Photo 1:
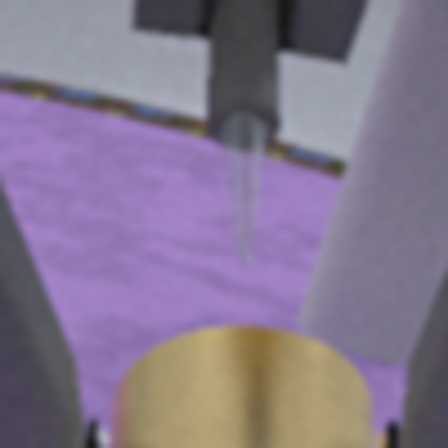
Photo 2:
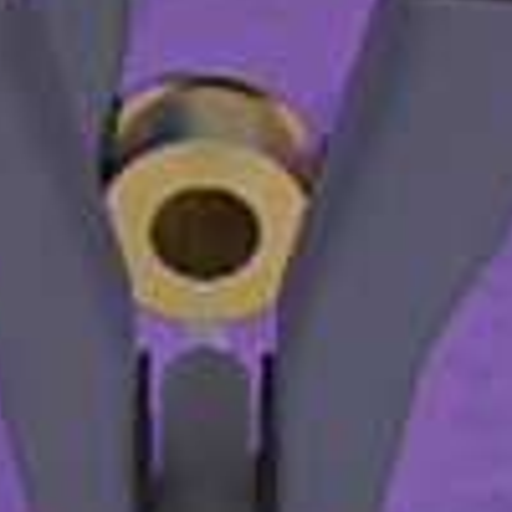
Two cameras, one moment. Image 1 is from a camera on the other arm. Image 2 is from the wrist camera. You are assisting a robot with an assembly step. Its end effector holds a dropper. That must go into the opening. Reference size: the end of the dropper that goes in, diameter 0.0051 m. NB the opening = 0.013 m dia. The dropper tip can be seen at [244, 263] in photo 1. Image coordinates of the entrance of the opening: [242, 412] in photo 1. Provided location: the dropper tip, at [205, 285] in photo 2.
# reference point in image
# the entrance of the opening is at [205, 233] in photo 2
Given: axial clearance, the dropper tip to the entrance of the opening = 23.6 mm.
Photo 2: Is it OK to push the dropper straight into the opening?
Yes. It's lined up and straight, so push it straight in.
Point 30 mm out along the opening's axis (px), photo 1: [242, 238]
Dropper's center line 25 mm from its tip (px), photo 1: [243, 144]
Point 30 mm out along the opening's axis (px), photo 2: [204, 314]
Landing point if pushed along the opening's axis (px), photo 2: [205, 224]
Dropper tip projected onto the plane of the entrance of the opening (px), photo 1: [244, 404]
